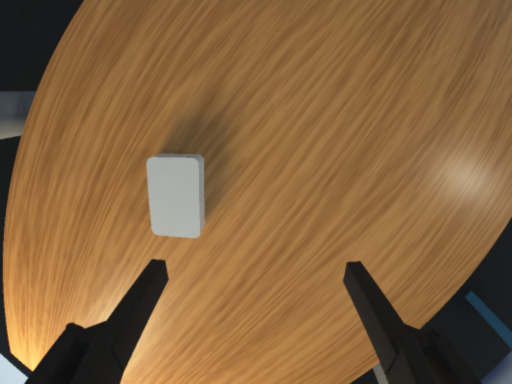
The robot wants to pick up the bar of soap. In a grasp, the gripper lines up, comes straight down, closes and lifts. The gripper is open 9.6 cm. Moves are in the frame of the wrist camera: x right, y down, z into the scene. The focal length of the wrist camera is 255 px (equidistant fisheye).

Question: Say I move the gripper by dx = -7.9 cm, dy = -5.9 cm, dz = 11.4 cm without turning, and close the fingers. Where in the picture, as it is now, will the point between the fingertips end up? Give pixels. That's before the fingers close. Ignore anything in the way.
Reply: (175, 175)

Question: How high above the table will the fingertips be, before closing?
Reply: 1.6 cm

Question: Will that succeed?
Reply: Yes.
